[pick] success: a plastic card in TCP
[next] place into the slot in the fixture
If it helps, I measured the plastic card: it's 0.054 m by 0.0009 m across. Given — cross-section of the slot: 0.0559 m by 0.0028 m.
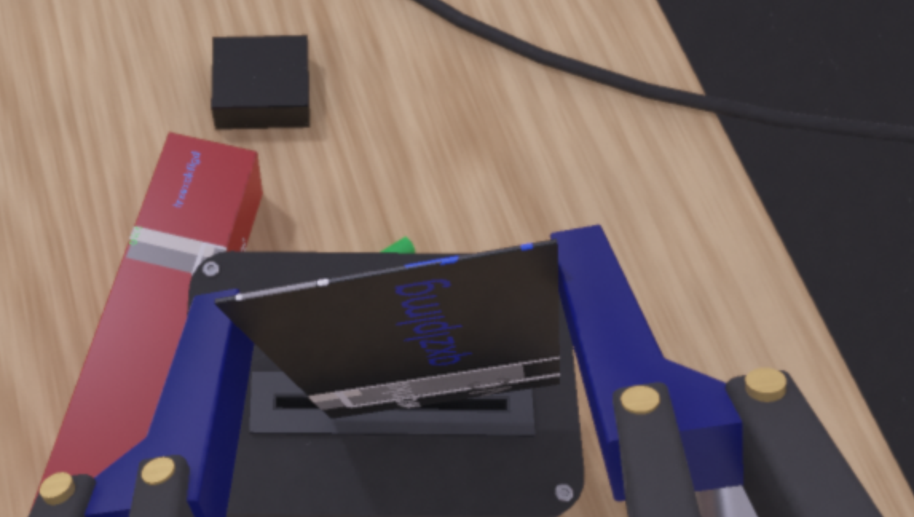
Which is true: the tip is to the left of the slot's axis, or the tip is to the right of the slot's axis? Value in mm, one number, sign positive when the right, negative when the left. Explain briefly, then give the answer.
Tip at (443, 400), slot at (391, 402)
Gap along the axis ≈ 7.2 mm
Pushed straight in, it lands at (439, 408)
Its miss has a component of 47.4 px to the right
Scale that way ≈ 4.19 px/mm
Offset = 47.4 / 4.19 = 11.3 mm
Answer: +11.3
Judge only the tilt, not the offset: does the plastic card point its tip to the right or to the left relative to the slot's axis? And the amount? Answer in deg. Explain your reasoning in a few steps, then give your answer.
Tip at (443, 400)
50 mm back along its center line: (413, 338)
If it were straight, that would be at (472, 330)
The difference has a component of 53.8 px to the left
At about 5.39 px/mm, that's 53.8 / 5.39 = 10.0 mm
Its rear end leans asin(10.0 / 50) = 12° that way, so its tip points to the right
Answer: Right, 12°
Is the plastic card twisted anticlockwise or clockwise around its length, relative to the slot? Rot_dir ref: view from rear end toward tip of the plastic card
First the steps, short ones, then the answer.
Across its tip, its midline runs from (336, 416) to (553, 383)
Matched to the slot, that would run from (336, 405) to (555, 395)
So it's rolled about 6° anticlockwise
Answer: Anticlockwise
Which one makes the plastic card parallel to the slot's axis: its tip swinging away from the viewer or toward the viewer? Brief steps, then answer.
Tip at (443, 400)
50 mm back along its center line: (413, 338)
If it were straight, that would be at (472, 330)
The difference has a component of 24.8 px toward the viewer
At about 5.02 px/mm, that's 24.8 / 5.02 = 4.9 mm
Its rear end leans asin(4.9 / 50) = 6° that way, so its tip points away from the viewer
Answer: Toward
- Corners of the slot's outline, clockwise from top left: (275, 395), (507, 398), (508, 409), (275, 407)
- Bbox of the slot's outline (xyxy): [275, 395, 508, 409]
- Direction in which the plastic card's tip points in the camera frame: [0.22, 0.36, 0.91]
